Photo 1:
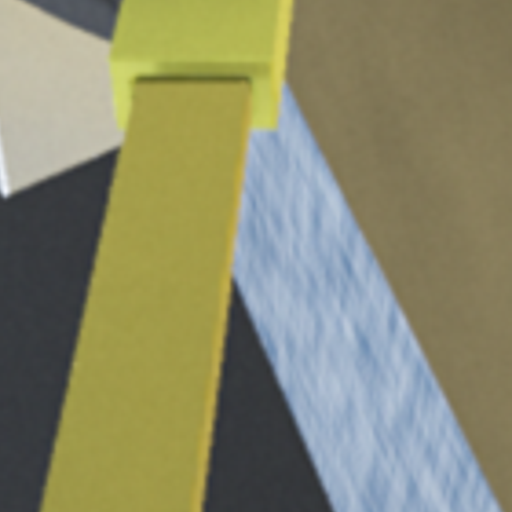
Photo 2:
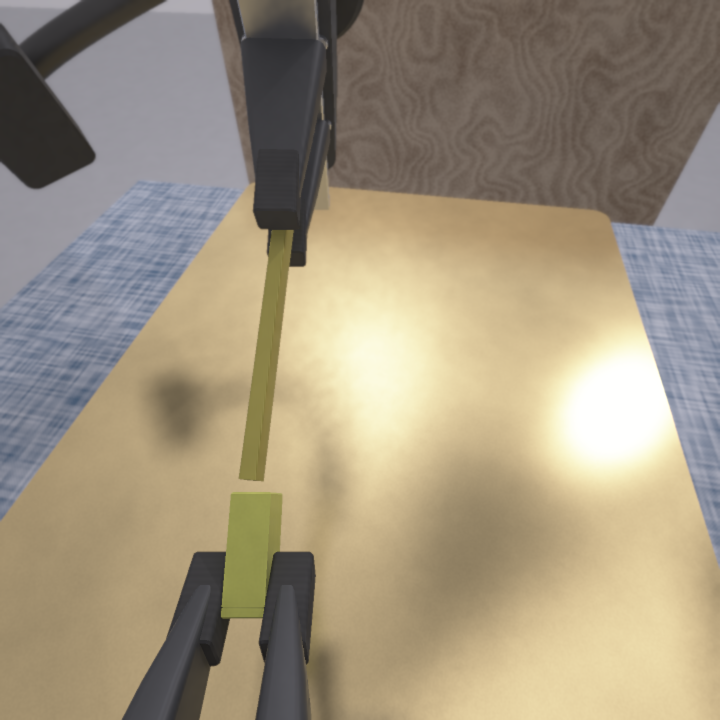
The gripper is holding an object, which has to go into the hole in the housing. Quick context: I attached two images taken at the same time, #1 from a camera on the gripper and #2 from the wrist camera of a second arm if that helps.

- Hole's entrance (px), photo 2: (258, 492)
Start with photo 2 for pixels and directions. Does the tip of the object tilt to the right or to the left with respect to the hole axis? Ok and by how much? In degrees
3° left
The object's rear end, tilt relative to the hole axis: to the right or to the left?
Right
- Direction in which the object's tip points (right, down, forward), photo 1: [0.02, -0.61, 0.79]
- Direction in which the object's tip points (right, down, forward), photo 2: [-0.06, 0.96, -0.29]
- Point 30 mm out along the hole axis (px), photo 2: (265, 385)
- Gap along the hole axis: 3.3 mm
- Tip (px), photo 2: (251, 480)
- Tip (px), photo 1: (194, 98)
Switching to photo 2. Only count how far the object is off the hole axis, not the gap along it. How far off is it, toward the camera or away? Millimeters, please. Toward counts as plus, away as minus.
-1.1 mm
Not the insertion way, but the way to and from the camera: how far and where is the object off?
1.1 mm too far from the camera
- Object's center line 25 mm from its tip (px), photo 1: (164, 269)
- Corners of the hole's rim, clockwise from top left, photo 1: (133, 78), (250, 78), (252, 113), (138, 113)
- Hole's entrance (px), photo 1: (193, 96)
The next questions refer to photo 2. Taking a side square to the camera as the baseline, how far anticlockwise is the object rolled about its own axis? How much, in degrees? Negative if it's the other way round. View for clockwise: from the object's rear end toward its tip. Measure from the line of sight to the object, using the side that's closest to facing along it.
-12
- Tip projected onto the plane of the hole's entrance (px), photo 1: (197, 79)
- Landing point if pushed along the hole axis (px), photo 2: (250, 492)
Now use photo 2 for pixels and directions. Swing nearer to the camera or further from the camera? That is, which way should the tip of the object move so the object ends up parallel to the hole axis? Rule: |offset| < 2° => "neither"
neither
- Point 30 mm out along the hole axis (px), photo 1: (158, 287)
